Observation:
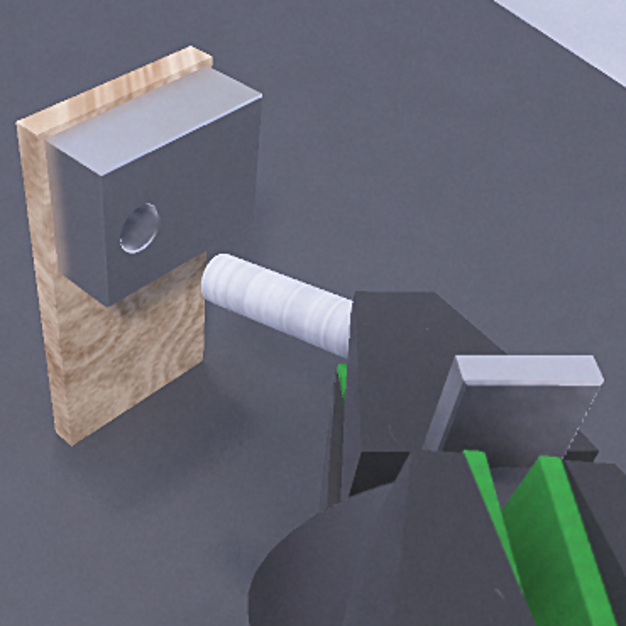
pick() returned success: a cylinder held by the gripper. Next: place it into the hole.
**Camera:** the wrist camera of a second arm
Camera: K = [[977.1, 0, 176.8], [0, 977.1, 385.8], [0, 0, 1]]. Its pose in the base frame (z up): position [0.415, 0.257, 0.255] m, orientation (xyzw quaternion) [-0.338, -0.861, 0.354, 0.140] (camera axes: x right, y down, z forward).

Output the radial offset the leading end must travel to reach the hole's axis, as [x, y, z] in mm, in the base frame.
[-0.1, 0.0, -0.8]
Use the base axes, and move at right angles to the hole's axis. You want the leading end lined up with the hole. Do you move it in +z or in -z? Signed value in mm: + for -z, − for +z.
0.8
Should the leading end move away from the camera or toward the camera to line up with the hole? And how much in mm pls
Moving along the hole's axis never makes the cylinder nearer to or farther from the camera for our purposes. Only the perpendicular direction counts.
away, 0.6 mm
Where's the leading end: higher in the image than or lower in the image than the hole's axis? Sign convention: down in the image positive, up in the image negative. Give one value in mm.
-0.5
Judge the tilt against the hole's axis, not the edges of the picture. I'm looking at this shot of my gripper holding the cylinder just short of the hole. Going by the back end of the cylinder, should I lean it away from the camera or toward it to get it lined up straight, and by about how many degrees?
Away from the camera, 4°
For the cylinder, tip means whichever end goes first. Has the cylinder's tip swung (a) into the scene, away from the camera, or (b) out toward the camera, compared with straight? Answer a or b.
a
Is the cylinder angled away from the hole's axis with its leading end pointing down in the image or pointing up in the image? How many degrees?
down, 9°
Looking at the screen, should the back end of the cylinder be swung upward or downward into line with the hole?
downward
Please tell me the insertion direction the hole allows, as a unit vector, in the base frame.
[0.00, -1.00, 0.00]
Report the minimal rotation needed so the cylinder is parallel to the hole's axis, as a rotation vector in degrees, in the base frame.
[-9, 0, -5]
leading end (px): [218, 277]
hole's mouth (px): [140, 228]
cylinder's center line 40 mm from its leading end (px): [348, 329]
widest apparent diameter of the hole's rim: 50 px
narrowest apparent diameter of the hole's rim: 31 px
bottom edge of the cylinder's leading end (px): [207, 300]
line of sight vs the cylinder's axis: 54°
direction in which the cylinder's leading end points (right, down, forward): [-0.73, -0.36, 0.58]
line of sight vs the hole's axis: 52°
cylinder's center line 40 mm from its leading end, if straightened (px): [338, 357]
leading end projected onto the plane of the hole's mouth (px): [140, 226]
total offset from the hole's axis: 0.8 mm
